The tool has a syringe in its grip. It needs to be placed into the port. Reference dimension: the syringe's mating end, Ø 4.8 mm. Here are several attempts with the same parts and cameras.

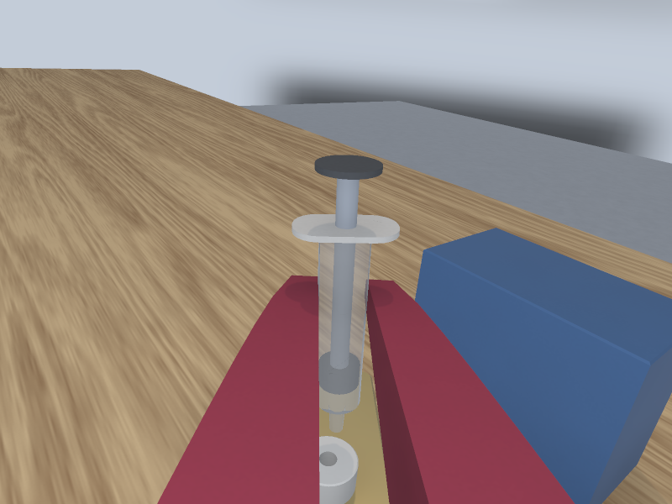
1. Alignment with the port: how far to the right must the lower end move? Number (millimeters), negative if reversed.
-1
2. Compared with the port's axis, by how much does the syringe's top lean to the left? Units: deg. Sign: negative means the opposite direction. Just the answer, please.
2
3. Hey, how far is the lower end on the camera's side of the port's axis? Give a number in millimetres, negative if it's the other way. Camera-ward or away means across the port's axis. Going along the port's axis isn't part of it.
-6
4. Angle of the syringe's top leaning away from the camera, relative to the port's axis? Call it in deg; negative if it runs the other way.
0

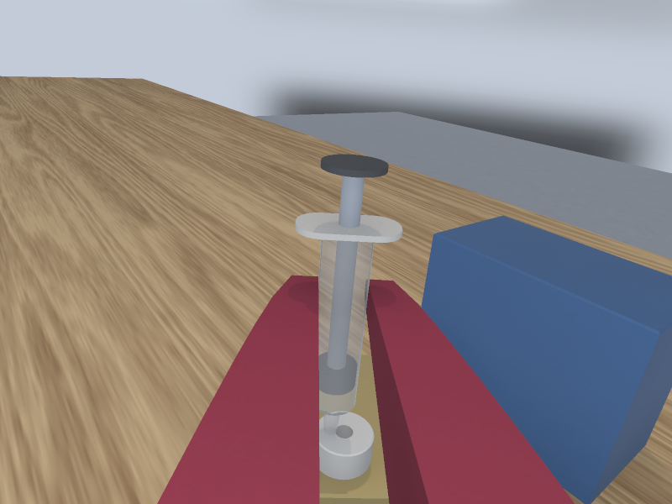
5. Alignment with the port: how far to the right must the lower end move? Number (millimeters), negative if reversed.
4
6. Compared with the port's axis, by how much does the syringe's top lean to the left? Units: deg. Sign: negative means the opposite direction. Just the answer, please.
0
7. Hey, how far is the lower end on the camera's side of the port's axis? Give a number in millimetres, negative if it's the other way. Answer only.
0
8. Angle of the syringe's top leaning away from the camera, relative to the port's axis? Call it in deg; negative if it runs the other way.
0

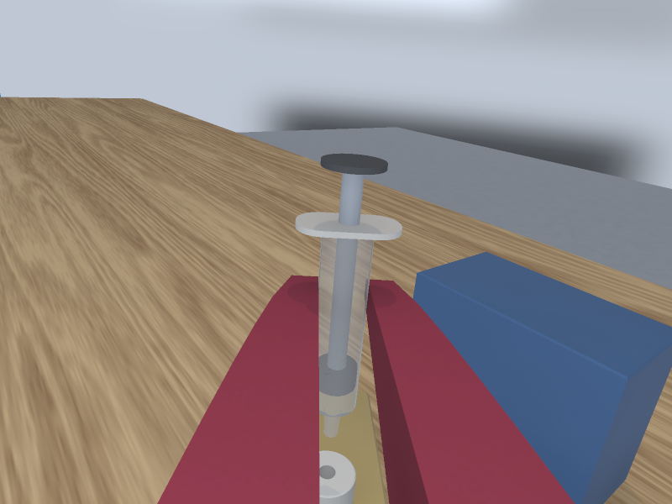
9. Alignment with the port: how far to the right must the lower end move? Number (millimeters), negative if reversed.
0
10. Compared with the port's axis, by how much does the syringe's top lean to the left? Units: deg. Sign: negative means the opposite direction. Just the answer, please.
0
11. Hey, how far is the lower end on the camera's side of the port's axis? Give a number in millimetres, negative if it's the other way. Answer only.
0
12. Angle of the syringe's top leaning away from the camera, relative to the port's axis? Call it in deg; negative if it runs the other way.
0

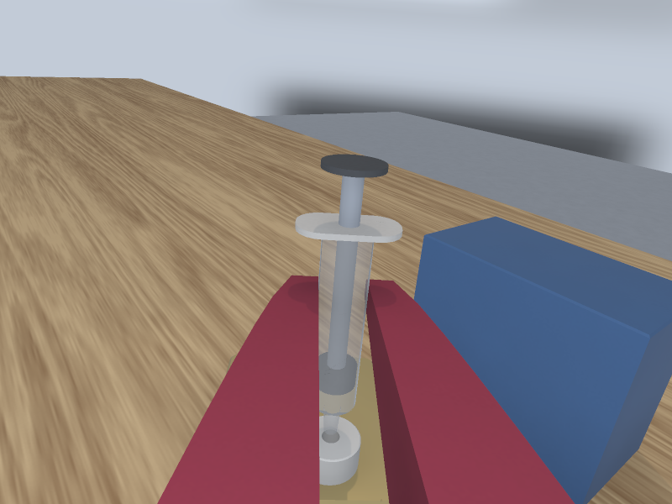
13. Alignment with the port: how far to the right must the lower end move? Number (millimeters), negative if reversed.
0
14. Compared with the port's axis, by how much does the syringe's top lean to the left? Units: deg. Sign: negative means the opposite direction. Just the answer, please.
0
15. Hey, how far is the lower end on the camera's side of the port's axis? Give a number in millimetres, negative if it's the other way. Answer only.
-2
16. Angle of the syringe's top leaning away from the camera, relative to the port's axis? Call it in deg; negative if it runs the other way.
0

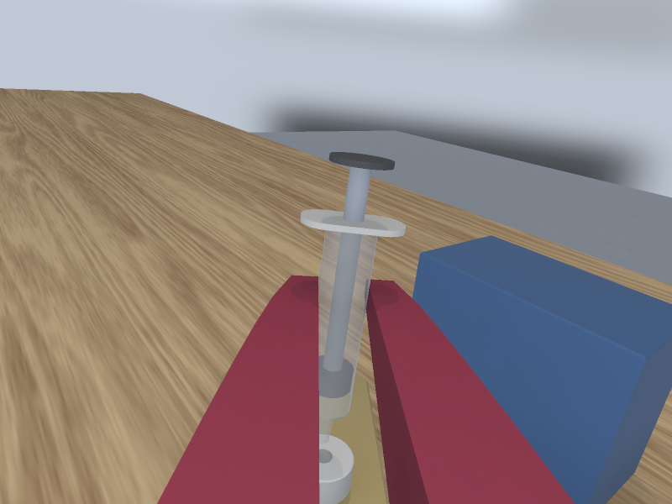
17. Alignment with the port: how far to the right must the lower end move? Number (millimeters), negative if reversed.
1
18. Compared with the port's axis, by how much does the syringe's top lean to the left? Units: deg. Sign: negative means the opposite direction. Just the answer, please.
-2
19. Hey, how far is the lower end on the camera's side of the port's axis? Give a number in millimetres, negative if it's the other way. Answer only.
-1
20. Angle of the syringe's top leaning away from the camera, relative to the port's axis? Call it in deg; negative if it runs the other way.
4
